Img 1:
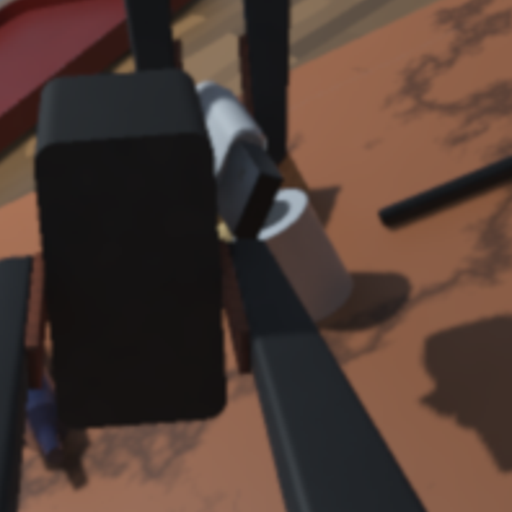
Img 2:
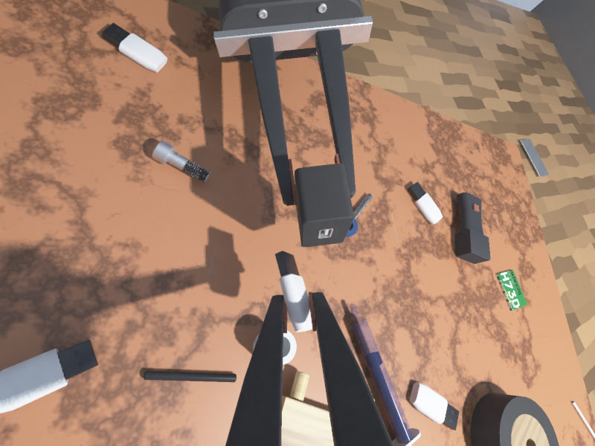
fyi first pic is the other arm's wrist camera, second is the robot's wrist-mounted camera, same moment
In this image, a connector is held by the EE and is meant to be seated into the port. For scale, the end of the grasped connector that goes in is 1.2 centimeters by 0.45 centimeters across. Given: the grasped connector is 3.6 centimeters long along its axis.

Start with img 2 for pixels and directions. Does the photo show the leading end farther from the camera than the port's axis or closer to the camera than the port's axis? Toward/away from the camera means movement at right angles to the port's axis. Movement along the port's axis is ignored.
farther

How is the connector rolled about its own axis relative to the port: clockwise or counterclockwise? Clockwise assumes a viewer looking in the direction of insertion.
counterclockwise

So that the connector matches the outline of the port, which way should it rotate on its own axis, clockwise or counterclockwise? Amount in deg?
clockwise, 24°

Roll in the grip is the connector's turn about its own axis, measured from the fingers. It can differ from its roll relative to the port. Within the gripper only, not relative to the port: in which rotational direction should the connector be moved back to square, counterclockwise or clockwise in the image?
Clockwise

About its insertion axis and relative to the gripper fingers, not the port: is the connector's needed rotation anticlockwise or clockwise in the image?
clockwise

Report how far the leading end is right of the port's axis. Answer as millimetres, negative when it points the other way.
-20.8

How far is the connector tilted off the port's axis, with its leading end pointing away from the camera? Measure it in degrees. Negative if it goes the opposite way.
5

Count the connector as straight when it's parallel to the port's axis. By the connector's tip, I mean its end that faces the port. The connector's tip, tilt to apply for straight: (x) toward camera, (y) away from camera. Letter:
x

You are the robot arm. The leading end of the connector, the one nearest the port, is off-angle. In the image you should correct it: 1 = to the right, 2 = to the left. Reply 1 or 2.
1

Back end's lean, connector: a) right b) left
a

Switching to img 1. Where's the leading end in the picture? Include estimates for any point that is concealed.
(258, 208)

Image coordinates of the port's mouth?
(126, 194)

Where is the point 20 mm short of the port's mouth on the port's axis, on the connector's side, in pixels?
(122, 144)

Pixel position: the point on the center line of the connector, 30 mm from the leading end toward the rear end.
(208, 127)

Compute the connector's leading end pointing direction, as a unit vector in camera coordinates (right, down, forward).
[0.18, 0.32, -0.93]

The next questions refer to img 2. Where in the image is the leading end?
(284, 254)

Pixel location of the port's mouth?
(325, 233)

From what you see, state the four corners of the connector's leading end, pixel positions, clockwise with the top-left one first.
(274, 253), (282, 250), (293, 254), (286, 258)

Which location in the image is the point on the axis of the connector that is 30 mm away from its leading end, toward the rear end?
(301, 315)

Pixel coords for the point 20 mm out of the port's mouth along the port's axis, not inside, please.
(332, 275)

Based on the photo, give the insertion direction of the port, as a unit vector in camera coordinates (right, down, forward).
[-0.12, -0.94, 0.33]

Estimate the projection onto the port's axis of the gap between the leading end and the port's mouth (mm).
5.9 mm

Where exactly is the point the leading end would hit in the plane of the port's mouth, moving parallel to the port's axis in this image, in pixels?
(283, 242)

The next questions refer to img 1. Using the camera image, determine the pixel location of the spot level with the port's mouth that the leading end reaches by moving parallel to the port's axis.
(264, 225)

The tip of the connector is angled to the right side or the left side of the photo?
It is angled to the right side.

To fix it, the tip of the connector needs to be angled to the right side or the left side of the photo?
It needs to be angled to the left side.

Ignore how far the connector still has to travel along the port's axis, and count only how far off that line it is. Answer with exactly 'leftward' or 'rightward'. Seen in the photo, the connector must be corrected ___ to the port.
leftward
